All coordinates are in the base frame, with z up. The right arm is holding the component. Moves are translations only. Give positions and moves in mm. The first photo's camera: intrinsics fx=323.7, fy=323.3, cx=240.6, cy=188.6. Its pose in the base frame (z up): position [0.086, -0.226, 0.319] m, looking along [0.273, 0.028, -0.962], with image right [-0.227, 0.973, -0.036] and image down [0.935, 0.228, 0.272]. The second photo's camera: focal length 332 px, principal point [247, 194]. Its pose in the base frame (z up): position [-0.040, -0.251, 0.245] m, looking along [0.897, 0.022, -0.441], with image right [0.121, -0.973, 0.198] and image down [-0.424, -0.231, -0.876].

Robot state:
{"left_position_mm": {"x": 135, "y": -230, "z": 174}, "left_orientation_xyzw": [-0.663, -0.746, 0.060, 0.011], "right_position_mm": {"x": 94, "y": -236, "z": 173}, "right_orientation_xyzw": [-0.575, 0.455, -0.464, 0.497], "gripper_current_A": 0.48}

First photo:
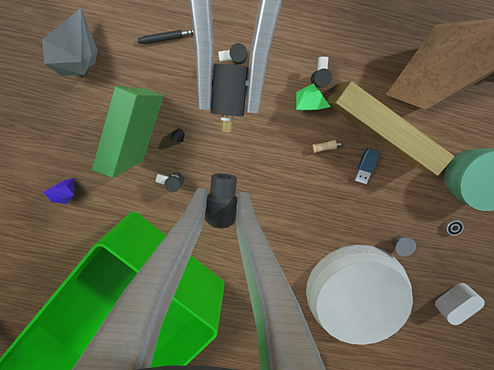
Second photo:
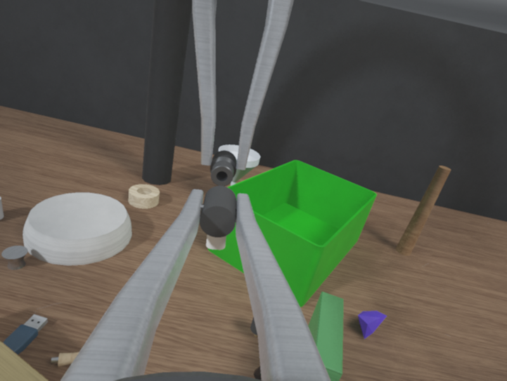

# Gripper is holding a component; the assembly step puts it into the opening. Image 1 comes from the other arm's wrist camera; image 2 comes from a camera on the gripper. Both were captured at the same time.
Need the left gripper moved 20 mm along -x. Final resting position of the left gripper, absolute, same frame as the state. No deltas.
{"x": 115, "y": -230, "z": 174}
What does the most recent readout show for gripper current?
0.48 A
